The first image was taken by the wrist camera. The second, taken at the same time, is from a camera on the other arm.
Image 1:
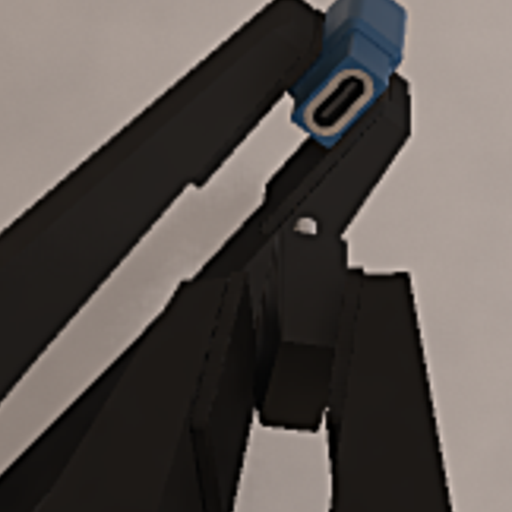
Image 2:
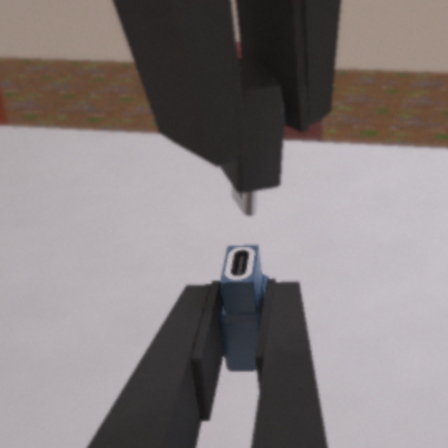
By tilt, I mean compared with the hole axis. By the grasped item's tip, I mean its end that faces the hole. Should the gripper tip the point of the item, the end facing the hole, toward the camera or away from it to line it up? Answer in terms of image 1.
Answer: Away from it
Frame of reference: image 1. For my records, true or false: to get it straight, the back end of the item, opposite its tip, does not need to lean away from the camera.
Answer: True
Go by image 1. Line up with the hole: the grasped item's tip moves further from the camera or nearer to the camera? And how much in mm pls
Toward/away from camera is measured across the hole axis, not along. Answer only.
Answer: Nearer, 9.9 mm
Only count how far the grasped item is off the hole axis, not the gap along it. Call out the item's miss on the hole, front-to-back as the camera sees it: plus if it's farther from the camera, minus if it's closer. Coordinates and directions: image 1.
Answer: +9.9 mm
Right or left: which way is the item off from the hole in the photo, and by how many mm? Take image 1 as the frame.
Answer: Left, 1.2 mm
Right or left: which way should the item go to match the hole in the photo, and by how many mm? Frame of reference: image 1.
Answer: Right, 1.2 mm
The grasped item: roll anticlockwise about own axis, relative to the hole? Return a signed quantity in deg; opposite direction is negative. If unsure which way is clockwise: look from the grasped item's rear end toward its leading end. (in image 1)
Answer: +26
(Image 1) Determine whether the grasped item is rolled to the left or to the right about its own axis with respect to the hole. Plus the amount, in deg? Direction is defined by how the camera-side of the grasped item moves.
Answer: Left, 26 degrees
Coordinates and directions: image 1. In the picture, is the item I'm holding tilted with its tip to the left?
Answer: Yes
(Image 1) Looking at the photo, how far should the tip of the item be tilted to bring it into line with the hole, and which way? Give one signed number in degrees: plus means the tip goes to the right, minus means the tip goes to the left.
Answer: 7°
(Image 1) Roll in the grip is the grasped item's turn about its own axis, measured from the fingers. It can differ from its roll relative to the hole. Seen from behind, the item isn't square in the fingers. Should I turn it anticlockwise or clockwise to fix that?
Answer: anticlockwise
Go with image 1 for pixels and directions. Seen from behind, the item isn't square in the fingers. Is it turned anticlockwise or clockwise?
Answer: clockwise
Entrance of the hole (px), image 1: x=338, y=102
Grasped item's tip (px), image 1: x=300, y=244
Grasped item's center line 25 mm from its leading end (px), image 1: x=300, y=384
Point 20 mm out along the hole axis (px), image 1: x=324, y=177
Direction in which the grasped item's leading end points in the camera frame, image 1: [-0.13, -0.53, 0.84]
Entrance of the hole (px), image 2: x=240, y=263
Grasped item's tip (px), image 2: x=243, y=204
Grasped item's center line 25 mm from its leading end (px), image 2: x=247, y=75
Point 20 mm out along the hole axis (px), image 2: x=228, y=178
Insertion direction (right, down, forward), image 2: [0.02, 0.84, 0.55]
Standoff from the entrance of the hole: 19.9 mm
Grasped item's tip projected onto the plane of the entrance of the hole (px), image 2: x=254, y=290
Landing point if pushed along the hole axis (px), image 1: x=316, y=165
